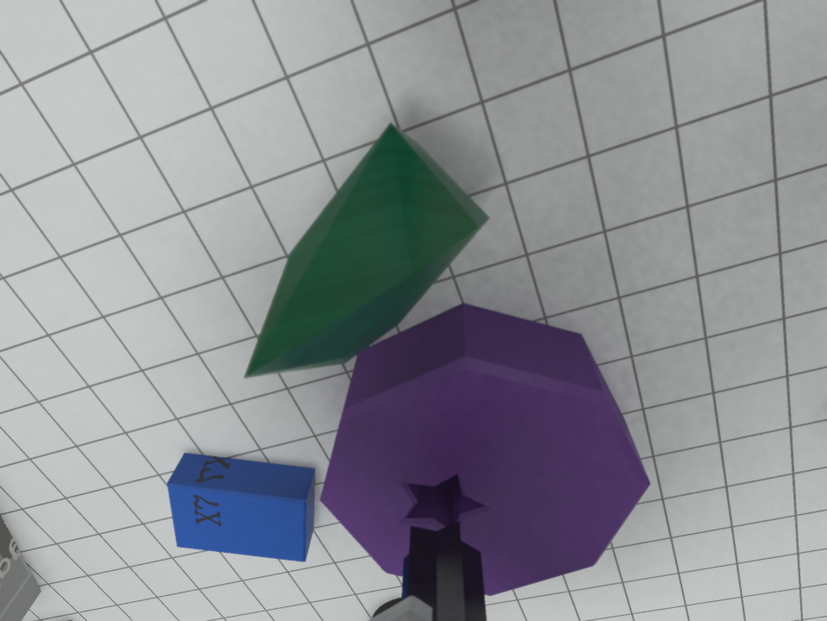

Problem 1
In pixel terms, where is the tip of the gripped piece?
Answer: [440, 546]
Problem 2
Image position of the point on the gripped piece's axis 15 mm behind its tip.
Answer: [440, 617]
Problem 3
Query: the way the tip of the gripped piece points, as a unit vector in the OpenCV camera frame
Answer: [0.03, -0.46, 0.89]
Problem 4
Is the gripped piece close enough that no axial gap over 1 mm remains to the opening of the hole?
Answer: no
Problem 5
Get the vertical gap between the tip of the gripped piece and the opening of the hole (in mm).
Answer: 8.9 mm
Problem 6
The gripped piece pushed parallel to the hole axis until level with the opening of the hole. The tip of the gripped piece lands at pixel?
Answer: [440, 511]
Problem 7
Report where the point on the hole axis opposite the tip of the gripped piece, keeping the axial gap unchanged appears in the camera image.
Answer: [440, 541]
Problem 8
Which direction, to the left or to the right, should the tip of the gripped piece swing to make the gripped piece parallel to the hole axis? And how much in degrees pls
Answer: right, 1 degree
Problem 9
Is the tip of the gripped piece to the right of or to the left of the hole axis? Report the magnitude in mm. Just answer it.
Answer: left, 0.1 mm
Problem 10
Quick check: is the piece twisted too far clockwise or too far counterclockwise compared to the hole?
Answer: clockwise
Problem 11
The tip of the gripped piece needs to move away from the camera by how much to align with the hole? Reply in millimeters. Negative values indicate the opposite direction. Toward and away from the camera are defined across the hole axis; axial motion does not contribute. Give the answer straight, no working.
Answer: -1.5
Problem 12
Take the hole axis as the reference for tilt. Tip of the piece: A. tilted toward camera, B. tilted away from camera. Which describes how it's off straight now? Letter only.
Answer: B
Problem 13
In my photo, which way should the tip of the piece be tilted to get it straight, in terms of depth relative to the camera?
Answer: Toward the camera
